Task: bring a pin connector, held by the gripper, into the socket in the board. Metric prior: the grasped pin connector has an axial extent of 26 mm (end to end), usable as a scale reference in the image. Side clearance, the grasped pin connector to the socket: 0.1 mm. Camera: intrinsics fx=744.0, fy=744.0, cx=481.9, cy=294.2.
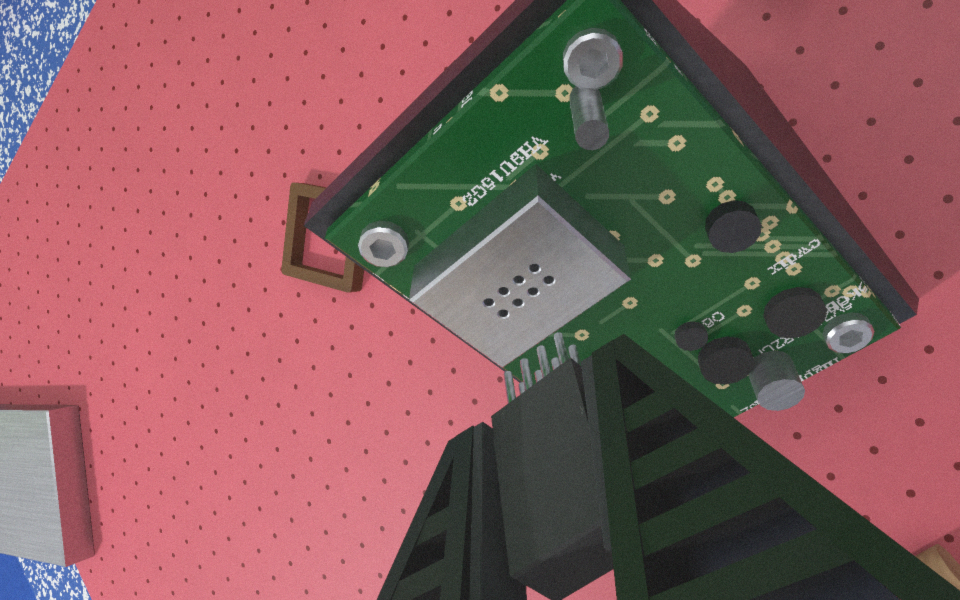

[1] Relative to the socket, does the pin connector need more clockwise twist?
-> No.
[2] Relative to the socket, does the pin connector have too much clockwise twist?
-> Yes.
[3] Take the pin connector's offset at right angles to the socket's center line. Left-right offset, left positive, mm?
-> -2.2 mm
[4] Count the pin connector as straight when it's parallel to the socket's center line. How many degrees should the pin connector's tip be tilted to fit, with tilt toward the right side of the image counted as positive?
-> 6°
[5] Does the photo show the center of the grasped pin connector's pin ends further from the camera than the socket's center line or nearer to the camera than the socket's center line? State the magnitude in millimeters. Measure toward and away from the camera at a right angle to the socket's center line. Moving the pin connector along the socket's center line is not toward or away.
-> 2.5 mm further
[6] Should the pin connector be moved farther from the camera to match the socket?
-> No
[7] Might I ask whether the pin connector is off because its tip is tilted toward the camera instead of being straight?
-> No
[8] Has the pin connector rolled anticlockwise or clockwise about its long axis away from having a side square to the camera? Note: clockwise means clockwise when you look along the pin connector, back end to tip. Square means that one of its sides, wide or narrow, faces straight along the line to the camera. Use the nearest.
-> anticlockwise
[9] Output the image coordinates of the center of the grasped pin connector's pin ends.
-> (539, 361)
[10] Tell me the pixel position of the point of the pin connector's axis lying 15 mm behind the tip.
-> (561, 461)
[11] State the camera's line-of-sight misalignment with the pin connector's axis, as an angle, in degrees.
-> 41
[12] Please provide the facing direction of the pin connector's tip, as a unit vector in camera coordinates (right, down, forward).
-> [-0.07, -0.57, 0.82]
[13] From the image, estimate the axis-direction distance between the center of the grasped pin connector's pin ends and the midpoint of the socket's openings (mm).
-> 9.5
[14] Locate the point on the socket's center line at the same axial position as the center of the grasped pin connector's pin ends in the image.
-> (519, 345)
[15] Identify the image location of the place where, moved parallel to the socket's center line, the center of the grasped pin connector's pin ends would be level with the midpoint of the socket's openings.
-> (536, 307)
